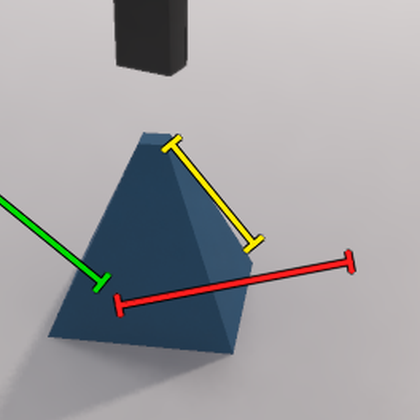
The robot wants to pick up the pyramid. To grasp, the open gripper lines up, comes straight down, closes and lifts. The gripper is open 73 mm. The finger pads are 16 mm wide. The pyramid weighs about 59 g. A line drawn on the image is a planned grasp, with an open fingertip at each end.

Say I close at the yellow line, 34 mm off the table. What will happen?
It slips out as the fingers close.
